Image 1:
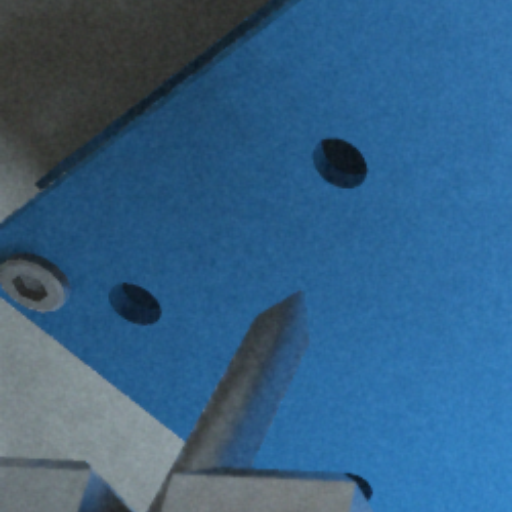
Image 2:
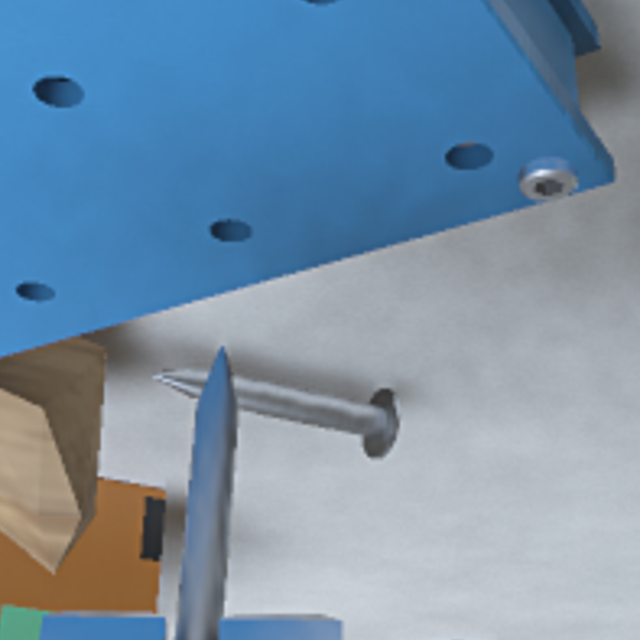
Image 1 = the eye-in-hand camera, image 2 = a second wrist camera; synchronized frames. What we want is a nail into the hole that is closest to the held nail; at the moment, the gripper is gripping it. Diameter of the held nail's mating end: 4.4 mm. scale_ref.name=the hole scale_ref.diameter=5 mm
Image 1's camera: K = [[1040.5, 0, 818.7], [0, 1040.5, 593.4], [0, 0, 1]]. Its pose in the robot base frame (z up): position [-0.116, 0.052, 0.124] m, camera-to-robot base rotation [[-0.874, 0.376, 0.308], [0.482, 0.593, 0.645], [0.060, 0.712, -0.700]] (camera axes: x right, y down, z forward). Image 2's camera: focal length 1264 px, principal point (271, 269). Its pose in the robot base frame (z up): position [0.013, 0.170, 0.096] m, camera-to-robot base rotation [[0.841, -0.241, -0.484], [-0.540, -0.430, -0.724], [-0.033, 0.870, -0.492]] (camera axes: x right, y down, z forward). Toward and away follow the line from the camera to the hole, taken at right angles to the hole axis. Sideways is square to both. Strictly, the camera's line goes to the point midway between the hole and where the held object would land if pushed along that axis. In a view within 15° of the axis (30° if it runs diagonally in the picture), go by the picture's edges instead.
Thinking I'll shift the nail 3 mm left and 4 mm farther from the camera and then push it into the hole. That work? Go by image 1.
No. That move goes the wrong way. Move the nail 3 mm left and 4 mm closer to the camera. Then slide it straight in.
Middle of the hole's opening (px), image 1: (340, 163)
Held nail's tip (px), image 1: (301, 293)
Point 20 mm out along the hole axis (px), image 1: (277, 264)
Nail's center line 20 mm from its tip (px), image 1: (231, 429)
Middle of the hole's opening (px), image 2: (230, 231)
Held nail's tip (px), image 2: (222, 348)
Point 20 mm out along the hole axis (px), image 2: (221, 393)
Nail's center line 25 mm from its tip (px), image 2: (202, 587)
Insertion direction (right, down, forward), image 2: [0.03, -0.87, 0.49]
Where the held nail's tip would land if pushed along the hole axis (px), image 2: (230, 210)
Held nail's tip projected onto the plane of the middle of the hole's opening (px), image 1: (350, 207)
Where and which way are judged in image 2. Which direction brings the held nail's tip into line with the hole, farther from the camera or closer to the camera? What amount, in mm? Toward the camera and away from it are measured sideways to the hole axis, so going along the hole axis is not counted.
Farther, 4 mm
